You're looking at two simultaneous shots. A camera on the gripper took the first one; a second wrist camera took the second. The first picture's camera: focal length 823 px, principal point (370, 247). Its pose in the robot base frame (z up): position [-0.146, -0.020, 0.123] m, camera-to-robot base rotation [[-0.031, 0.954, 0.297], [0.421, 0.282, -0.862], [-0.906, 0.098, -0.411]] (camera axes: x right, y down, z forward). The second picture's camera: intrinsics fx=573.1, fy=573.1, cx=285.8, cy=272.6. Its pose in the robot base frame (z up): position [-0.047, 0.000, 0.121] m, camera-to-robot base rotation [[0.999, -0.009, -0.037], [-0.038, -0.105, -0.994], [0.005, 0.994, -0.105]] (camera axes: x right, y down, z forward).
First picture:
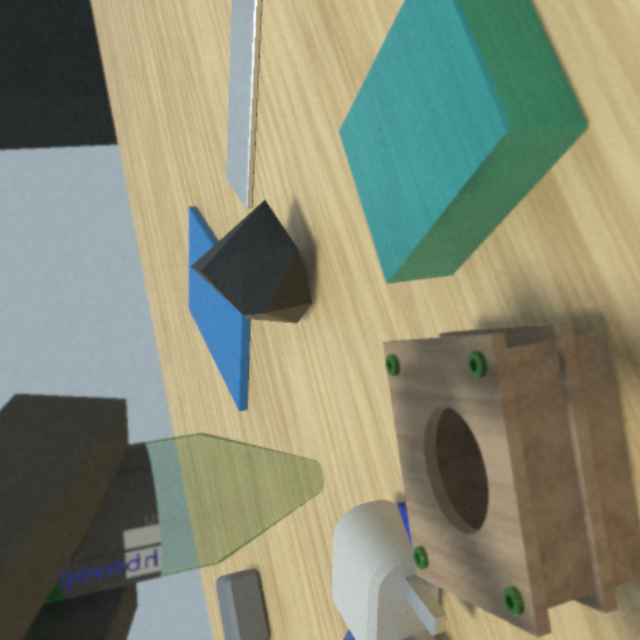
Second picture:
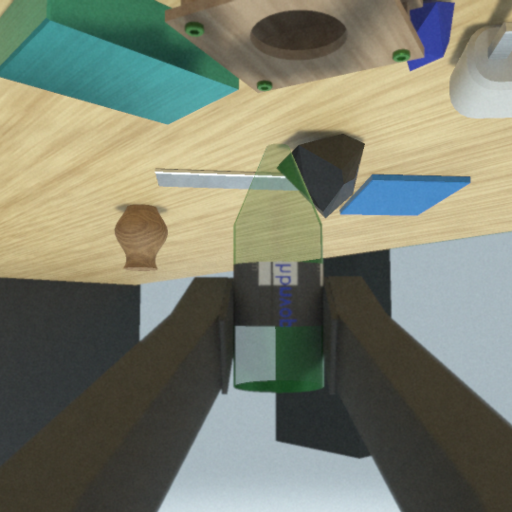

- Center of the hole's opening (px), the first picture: (454, 469)
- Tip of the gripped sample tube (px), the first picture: (319, 475)
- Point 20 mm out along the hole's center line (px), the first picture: (369, 489)
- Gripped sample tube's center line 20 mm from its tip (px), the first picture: (217, 495)
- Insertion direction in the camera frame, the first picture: [0.91, -0.10, 0.41]
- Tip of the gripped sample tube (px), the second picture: (277, 146)
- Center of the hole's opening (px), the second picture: (298, 37)
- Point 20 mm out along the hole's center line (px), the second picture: (299, 107)
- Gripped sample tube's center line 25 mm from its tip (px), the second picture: (278, 238)
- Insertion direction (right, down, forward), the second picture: [0.00, -0.99, 0.11]
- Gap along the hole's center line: 3.09 cm
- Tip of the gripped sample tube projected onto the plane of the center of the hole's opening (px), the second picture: (277, 37)
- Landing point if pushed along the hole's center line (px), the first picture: (455, 444)
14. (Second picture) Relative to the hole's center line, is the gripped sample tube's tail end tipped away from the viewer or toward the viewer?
Away
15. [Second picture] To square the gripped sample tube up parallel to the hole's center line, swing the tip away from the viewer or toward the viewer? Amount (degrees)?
2.8° away
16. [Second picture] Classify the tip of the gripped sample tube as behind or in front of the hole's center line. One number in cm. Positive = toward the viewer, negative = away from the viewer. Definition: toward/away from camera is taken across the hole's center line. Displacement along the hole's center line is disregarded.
-0.03
